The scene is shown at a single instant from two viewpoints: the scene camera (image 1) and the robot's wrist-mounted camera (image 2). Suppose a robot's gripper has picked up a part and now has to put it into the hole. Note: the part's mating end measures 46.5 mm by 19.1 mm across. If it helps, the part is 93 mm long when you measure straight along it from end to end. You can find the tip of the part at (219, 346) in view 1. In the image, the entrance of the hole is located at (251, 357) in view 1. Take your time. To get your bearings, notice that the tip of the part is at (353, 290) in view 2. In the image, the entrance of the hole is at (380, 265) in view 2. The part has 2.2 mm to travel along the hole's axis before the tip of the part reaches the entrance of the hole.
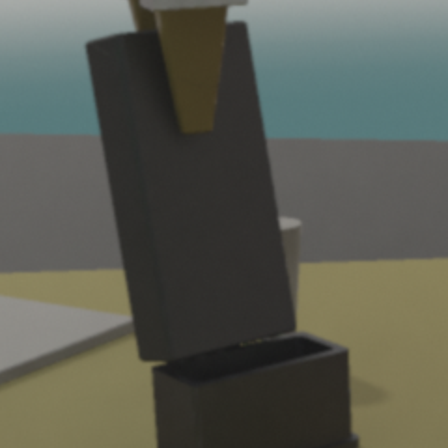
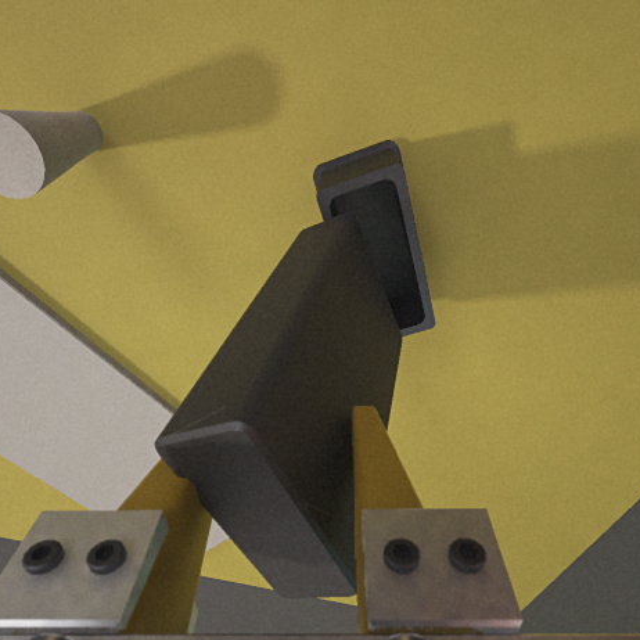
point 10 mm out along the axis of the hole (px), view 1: (249, 324)
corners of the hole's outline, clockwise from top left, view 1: (162, 366), (300, 334), (337, 349), (197, 383)
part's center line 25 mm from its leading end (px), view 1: (205, 261)
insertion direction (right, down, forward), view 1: [0.04, 0.97, 0.24]
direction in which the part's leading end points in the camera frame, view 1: [0.16, 0.98, 0.08]
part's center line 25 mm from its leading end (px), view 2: (339, 330)
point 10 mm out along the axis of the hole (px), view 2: (383, 277)
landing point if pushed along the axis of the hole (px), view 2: (353, 287)
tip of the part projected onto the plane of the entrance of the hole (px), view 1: (220, 353)

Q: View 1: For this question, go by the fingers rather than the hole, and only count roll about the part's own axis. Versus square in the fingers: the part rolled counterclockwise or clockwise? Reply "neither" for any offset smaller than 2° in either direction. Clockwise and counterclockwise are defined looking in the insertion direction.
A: counterclockwise

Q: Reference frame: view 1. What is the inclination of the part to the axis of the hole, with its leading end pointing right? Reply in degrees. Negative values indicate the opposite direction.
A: 6

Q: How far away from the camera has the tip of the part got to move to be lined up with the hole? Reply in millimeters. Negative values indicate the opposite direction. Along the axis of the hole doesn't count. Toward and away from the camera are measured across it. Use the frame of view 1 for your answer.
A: -7

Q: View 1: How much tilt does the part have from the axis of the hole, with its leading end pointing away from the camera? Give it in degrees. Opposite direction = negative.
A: -10

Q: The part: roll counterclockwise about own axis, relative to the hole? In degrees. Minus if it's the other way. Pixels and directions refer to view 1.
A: 6

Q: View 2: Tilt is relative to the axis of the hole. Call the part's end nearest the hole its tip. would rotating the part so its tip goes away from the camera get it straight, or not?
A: yes

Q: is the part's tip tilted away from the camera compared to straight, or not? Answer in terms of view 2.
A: no

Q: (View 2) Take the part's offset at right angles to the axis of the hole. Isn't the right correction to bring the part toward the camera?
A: Yes
